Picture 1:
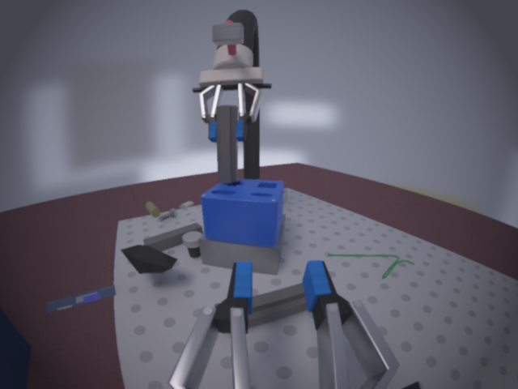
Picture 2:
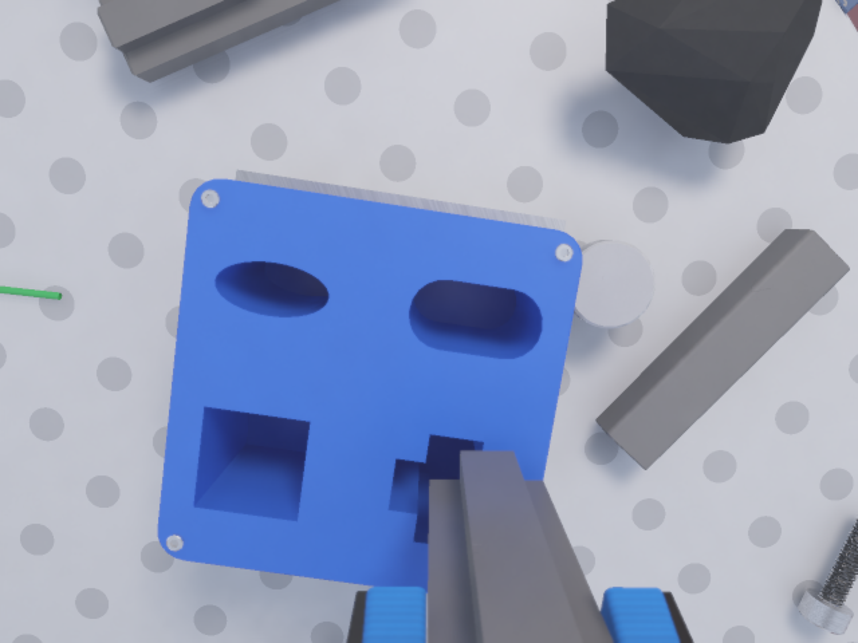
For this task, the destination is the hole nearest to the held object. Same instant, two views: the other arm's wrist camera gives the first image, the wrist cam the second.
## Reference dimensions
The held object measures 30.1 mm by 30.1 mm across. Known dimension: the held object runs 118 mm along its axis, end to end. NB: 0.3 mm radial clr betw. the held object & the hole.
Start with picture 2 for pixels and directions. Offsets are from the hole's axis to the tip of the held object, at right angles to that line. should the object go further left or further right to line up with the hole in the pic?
further left
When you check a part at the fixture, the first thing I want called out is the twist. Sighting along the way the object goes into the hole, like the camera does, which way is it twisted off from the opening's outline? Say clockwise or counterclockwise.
counterclockwise
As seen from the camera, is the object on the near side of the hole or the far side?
far
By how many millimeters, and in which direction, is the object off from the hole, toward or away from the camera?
4 mm away from the camera
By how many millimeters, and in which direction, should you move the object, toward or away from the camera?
4 mm toward the camera
